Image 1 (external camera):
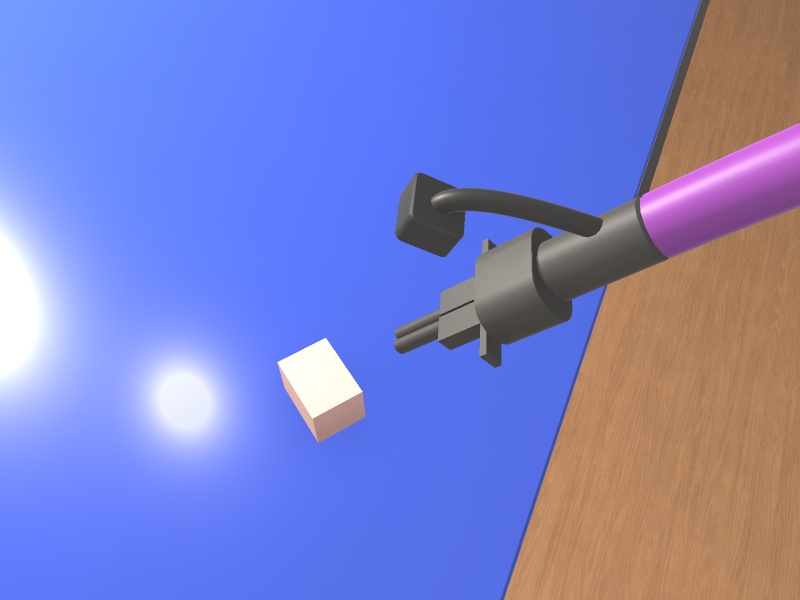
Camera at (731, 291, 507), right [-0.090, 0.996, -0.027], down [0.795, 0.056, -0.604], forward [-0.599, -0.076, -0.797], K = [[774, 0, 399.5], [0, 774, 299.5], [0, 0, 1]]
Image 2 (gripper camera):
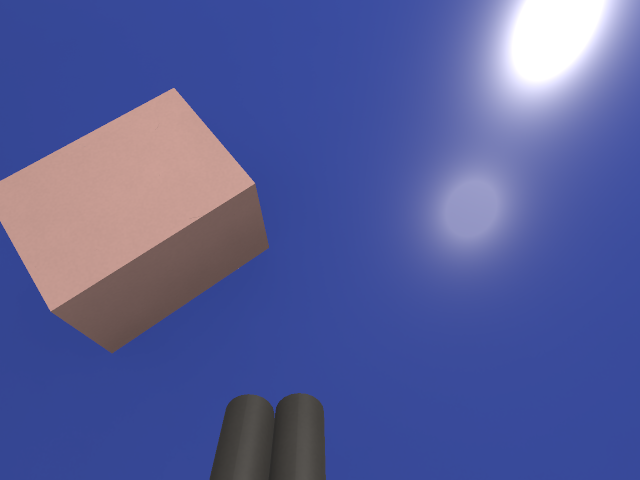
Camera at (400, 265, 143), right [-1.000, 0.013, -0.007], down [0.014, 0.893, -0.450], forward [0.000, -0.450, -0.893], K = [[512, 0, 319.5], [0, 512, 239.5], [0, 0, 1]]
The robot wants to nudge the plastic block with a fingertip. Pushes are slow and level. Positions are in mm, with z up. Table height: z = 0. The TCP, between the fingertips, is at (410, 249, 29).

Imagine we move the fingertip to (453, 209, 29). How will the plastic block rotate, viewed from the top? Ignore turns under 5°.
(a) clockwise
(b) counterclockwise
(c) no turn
a
